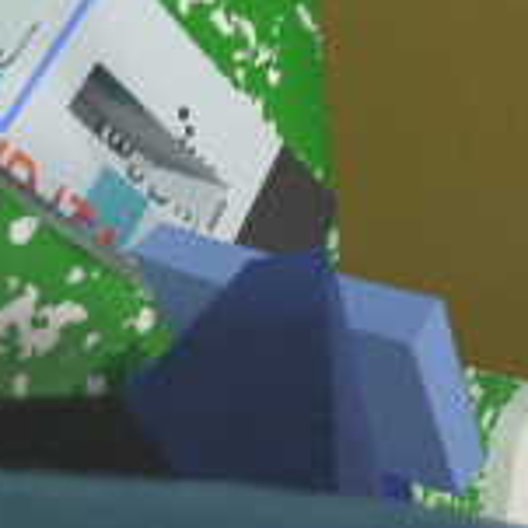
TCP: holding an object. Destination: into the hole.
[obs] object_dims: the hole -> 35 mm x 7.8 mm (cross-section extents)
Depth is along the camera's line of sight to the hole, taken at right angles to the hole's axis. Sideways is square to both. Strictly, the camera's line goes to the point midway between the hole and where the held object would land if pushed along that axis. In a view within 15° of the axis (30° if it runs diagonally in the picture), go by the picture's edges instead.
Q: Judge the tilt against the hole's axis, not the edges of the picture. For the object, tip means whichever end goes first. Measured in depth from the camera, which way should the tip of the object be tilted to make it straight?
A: Toward the camera
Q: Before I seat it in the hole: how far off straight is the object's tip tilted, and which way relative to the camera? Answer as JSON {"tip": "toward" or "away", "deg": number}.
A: {"tip": "away", "deg": 2.2}
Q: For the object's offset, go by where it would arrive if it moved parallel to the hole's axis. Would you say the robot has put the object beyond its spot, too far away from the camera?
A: Yes
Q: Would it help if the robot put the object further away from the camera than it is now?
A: No
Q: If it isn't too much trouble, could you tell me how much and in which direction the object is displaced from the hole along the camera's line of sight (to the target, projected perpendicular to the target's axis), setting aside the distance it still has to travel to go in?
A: 16.6 mm away from the camera
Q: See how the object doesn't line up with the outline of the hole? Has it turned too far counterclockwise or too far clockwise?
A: clockwise
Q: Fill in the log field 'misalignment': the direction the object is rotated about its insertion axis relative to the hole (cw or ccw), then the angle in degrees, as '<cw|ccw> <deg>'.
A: cw 23.9
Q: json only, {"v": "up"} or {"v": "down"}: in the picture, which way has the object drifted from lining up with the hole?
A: {"v": "down"}
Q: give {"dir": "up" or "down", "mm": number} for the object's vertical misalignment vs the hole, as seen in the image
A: {"dir": "down", "mm": 21.5}
